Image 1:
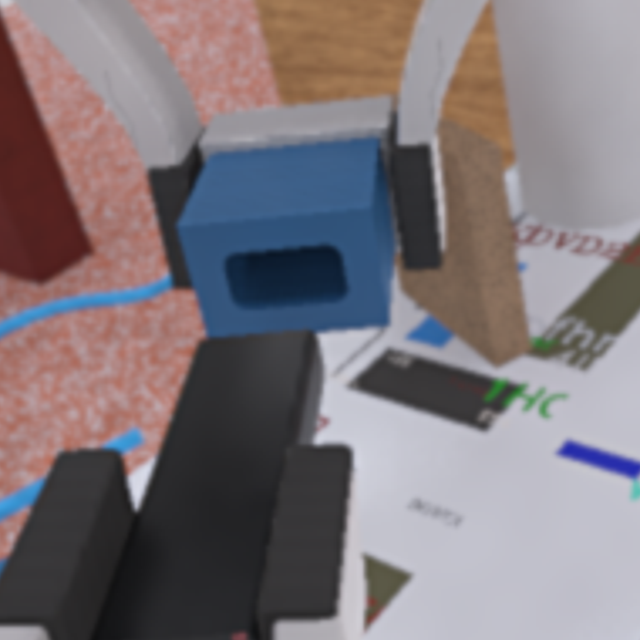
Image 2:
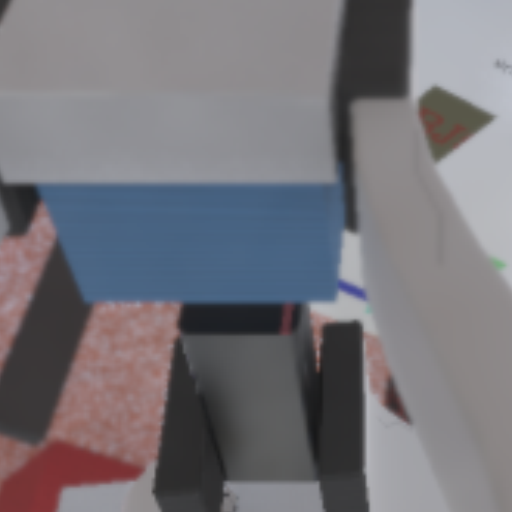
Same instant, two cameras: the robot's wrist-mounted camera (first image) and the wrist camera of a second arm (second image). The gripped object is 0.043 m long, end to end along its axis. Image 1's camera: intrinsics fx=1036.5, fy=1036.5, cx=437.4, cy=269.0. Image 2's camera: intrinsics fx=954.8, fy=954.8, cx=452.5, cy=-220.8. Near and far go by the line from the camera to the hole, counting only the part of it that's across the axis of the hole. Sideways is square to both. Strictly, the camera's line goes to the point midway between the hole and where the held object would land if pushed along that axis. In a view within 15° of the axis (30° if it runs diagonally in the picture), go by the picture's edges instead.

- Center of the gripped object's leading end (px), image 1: [261, 359]
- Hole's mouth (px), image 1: [286, 278]
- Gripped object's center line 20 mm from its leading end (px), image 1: [231, 477]
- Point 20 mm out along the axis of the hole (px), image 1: [264, 368]
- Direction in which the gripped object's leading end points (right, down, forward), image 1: [0.00, -0.51, 0.86]
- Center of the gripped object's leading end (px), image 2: [242, 300]
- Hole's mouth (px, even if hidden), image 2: [228, 215]
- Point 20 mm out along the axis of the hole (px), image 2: [249, 309]
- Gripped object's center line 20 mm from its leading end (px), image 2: [259, 378]
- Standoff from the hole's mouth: 17.9 mm
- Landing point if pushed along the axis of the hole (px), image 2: [222, 215]
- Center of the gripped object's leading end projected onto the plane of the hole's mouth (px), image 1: [281, 279]
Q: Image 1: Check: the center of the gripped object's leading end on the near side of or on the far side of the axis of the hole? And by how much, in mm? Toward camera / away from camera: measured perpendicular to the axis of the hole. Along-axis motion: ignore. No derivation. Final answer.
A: 0.3 mm to the far side
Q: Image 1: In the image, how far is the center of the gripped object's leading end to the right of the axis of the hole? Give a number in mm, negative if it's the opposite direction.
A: -0.5
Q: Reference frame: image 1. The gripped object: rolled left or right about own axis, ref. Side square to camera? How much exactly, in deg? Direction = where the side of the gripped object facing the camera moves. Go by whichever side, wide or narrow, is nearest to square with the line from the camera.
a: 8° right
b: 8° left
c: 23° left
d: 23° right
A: c
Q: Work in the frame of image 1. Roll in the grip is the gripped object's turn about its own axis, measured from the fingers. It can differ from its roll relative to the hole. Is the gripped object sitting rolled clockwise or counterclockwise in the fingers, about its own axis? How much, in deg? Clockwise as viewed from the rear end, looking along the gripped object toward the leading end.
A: 5° counterclockwise
